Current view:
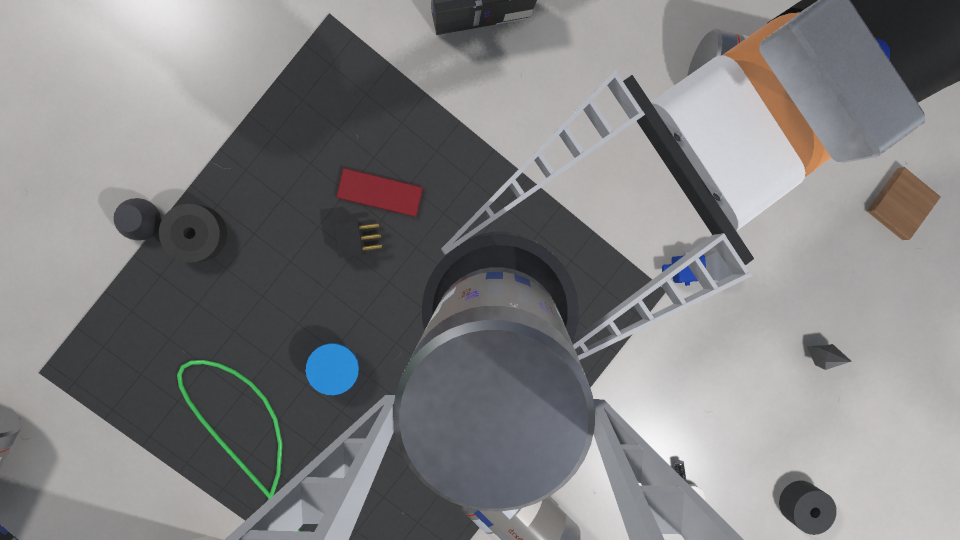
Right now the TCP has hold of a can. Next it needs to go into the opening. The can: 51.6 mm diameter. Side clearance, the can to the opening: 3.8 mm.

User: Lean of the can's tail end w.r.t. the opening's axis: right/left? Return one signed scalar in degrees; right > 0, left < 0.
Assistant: 0
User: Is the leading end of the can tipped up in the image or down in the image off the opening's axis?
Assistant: Up
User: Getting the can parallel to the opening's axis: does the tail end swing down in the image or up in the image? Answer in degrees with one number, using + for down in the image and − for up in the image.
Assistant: -3
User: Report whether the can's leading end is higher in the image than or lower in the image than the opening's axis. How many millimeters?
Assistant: Lower, 3.6 mm
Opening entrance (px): [499, 312]
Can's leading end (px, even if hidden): [497, 328]
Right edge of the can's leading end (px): [555, 329]
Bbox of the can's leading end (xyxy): [439, 271, 555, 384]
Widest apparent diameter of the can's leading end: 116 px
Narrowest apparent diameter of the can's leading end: 112 px
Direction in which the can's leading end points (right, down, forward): [0.03, -0.16, 0.99]
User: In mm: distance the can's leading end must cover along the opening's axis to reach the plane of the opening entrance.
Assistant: Can't tell exactly from nearly end-on: probably 3 to 29 mm. A side view would settle it.
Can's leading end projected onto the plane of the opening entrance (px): [497, 320]
